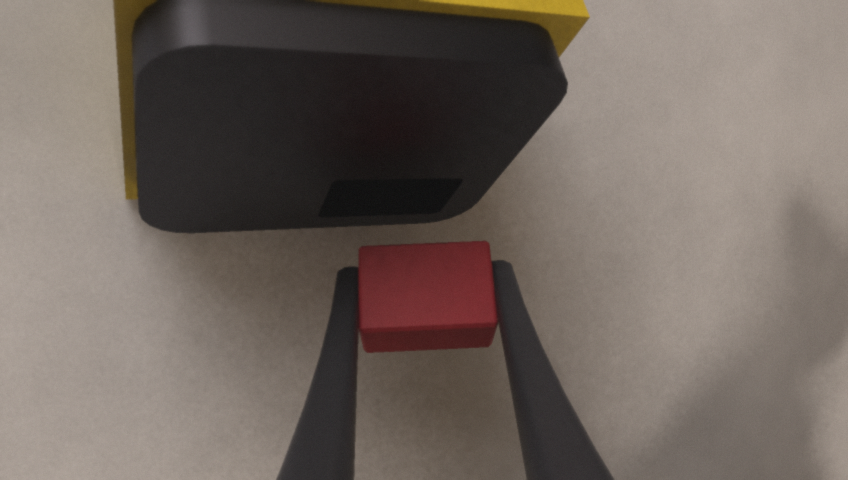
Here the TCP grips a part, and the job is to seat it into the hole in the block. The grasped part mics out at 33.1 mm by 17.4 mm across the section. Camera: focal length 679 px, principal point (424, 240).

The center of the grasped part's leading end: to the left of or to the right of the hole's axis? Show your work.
Leading end at (423, 256), hole at (390, 198)
Gap along the axis ≈ 14.4 mm
Pushed straight in, it lands at (412, 208)
Its miss has a component of 19.0 px right
Scale that way ≈ 3.79 px/mm
Offset = 19.0 / 3.79 = 5.0 mm
Final answer: Right
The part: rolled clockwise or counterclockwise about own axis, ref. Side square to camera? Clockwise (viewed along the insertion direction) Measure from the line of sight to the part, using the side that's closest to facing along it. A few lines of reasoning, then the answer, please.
Across its leading end, its midline runs from (363, 259) to (483, 254)
Square to the camera, that would run from (363, 260) to (483, 253)
So it's rolled about 2° clockwise
Final answer: Clockwise
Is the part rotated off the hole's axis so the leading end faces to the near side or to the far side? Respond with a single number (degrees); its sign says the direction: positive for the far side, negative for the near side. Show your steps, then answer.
If it were straight, the part would be seen about 69° from end-on
It's seen about 65° from end-on
Its tail end leans 69 - 65 = 4° to the near side, so its leading end points to the far side
Final answer: 4
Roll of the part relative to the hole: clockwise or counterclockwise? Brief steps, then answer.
Across its leading end, its midline runs from (363, 259) to (483, 254)
Matched to the hole, that would run from (365, 250) to (478, 262)
So it's rolled about 19° counterclockwise
Final answer: Counterclockwise
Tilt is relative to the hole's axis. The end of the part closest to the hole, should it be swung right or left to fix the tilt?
It should be swung left.
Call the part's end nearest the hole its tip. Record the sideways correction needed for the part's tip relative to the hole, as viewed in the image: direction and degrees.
Left, 9°
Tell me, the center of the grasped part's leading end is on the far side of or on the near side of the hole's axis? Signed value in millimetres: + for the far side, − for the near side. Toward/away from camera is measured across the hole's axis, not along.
8.8
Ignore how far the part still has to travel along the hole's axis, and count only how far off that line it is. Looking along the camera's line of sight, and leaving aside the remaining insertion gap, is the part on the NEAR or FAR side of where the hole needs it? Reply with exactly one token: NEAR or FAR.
FAR
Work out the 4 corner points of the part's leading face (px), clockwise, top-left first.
(361, 245), (486, 240), (480, 266), (365, 271)
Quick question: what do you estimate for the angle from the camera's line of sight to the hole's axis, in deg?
63°
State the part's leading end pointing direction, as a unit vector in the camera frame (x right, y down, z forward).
[-0.05, -0.89, 0.45]
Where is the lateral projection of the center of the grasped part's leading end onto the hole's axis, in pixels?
(401, 248)
